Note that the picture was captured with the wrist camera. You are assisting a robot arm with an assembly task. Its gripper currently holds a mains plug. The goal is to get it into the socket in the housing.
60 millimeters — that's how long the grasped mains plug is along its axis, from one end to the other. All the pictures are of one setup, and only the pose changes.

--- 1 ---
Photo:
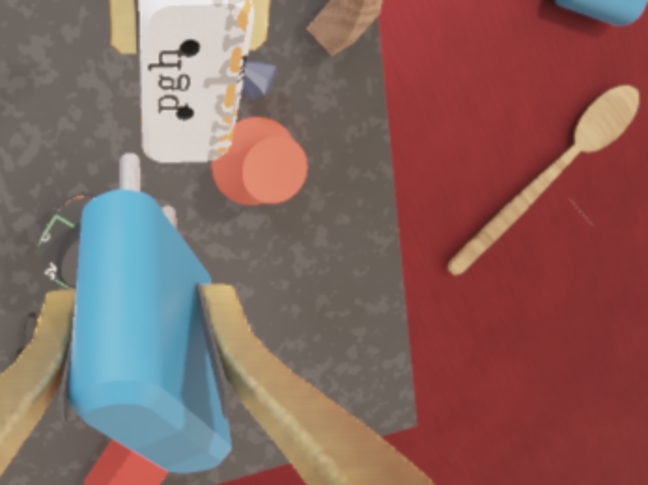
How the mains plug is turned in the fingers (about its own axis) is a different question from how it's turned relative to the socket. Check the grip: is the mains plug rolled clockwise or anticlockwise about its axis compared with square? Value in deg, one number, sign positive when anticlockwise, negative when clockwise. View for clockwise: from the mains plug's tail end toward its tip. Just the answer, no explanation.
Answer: 27

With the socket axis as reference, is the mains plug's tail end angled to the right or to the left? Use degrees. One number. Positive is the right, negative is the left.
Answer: 0

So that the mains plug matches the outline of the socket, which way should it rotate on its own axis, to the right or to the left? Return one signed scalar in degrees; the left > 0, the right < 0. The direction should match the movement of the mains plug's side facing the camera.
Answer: -27
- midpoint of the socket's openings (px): x=187, y=83

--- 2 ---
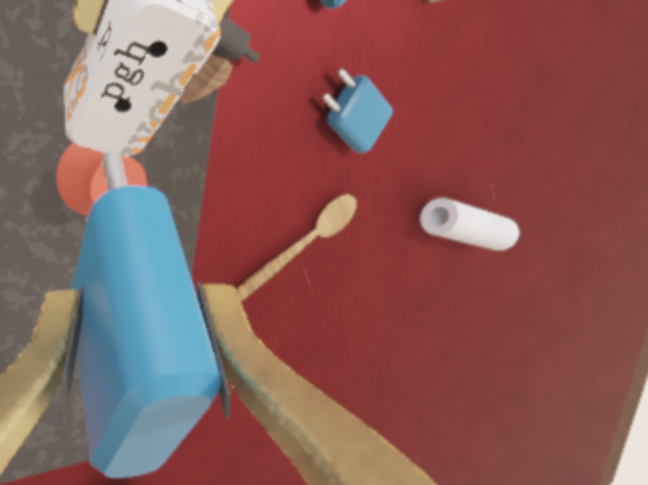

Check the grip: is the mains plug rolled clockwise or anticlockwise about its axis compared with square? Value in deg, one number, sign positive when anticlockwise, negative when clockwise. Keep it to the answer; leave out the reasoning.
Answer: -16

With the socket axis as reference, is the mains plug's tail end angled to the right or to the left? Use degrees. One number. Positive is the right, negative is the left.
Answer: 5

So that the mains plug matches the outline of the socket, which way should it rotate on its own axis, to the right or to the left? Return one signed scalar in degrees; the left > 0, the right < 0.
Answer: -12
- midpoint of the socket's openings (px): x=139, y=79

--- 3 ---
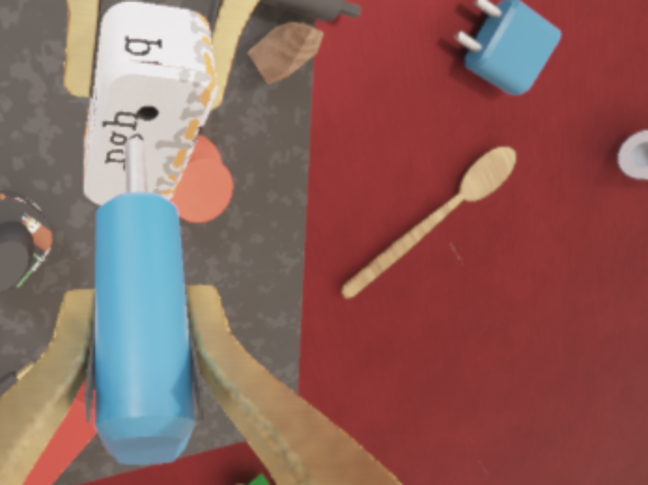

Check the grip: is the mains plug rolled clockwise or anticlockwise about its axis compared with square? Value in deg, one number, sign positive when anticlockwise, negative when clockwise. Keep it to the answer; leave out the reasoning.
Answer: 0

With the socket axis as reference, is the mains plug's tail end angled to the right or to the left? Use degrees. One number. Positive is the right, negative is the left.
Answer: 0

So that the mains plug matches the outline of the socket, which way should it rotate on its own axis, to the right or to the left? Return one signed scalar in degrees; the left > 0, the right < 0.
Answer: -12
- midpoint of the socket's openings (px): x=139, y=142

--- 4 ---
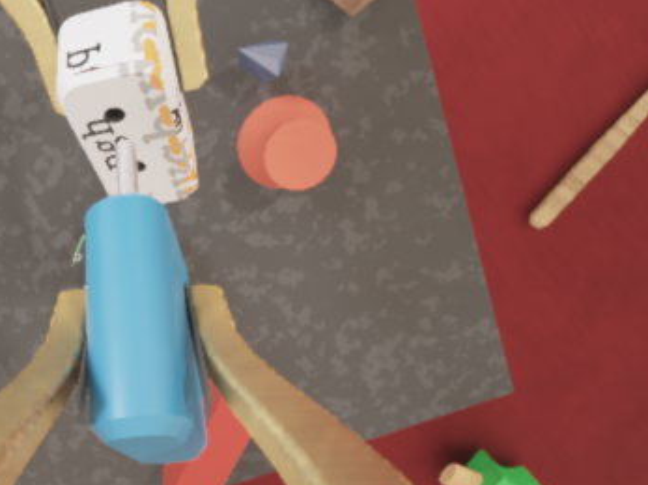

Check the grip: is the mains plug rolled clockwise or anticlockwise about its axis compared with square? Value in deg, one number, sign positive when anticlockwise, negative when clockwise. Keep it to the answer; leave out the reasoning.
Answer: 12

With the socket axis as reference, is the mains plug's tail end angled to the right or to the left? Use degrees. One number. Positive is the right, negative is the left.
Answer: 1

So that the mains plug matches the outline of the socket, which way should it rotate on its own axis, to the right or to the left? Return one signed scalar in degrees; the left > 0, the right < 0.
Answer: 2
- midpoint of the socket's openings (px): x=126, y=142

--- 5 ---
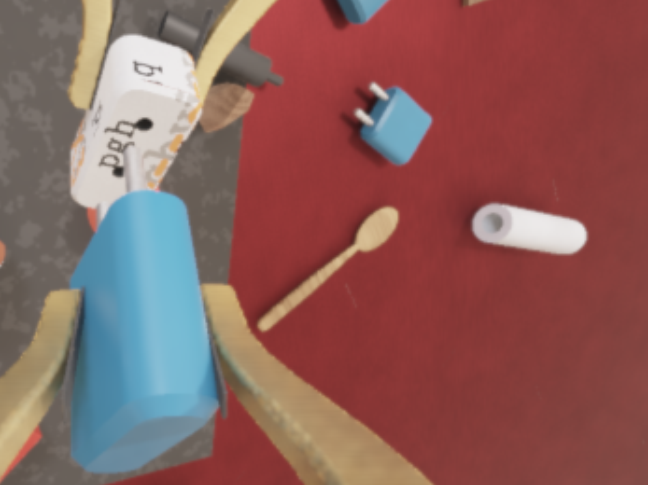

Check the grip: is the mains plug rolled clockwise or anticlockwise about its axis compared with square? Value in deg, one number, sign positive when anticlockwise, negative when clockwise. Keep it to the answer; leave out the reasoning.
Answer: -23

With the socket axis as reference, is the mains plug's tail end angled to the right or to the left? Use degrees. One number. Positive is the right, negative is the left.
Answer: 1

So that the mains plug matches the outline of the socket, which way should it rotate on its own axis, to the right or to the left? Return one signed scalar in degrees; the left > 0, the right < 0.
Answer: 1
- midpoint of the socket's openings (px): x=131, y=149
